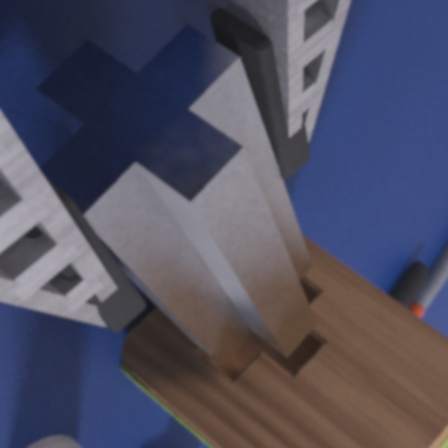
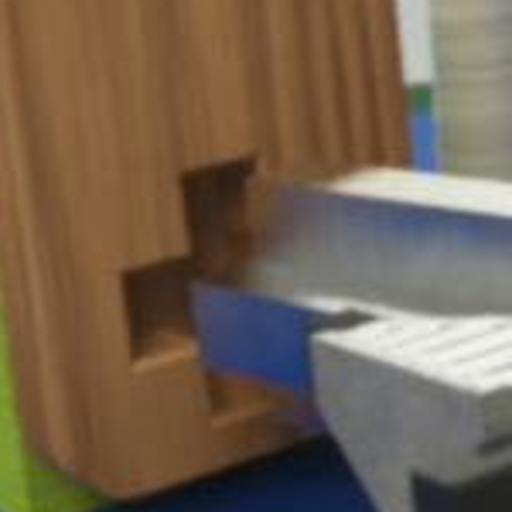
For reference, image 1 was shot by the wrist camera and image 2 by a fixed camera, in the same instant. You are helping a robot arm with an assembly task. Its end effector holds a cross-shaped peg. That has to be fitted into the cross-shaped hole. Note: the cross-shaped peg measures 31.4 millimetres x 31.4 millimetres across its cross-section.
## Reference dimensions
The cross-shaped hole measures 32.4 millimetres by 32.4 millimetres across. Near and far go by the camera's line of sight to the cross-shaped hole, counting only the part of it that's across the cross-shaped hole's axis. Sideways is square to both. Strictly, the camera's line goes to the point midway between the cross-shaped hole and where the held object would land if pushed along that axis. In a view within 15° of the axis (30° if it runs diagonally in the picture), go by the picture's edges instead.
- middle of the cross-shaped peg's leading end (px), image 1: (252, 302)
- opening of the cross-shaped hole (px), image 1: (259, 320)
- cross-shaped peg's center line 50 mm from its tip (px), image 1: (147, 133)
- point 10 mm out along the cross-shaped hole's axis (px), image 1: (251, 298)
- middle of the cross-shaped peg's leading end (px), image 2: (290, 290)
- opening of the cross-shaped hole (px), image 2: (238, 290)
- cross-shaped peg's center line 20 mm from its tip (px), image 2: (402, 312)
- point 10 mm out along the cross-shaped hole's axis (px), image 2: (281, 302)
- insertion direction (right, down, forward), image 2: [-0.54, -0.16, 0.82]
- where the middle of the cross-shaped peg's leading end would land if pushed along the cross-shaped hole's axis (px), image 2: (243, 277)
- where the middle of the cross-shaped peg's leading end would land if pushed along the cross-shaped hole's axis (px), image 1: (261, 326)
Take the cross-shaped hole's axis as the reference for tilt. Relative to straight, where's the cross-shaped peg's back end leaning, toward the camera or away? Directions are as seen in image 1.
It's leaning toward the camera.
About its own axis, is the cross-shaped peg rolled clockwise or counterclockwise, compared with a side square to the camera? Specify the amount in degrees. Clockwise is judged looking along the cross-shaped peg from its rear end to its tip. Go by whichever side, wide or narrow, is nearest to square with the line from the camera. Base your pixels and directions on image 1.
counterclockwise, 19 deg
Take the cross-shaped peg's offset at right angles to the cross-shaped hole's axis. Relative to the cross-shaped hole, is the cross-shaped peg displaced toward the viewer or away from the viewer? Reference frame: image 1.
Toward the viewer
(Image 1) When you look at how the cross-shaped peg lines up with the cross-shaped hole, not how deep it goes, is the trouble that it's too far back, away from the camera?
No
